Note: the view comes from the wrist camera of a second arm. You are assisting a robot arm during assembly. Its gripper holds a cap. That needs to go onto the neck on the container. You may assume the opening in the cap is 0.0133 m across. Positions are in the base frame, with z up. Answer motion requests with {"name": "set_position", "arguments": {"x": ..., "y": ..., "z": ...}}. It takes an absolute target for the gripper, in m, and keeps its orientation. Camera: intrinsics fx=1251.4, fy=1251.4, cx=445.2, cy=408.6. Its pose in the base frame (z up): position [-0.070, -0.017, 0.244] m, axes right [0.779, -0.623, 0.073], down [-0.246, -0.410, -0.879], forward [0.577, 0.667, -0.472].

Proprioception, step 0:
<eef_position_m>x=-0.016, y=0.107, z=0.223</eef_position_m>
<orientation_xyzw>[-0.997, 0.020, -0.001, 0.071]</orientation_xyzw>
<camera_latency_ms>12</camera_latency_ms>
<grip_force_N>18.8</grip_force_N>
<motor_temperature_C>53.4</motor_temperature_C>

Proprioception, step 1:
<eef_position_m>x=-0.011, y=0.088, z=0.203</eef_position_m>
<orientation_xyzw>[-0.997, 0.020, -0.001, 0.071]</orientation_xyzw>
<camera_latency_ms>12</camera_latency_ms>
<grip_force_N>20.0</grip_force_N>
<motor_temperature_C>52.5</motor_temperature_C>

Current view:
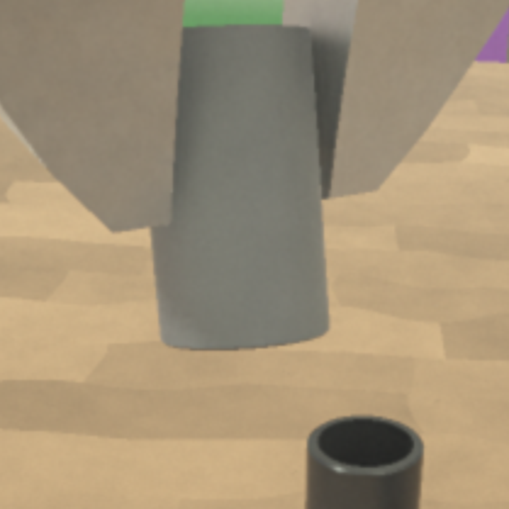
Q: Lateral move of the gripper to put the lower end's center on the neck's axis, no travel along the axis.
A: {"name": "set_position", "arguments": {"x": -0.003, "y": 0.079, "z": 0.203}}
